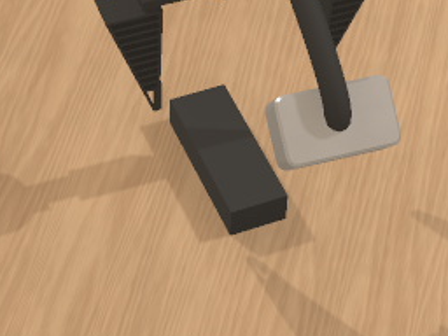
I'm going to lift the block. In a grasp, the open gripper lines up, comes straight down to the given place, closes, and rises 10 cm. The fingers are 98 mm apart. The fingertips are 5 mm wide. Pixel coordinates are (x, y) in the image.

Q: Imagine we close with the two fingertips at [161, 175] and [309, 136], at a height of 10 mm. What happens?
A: It's held firmly, and lifts cleanly.
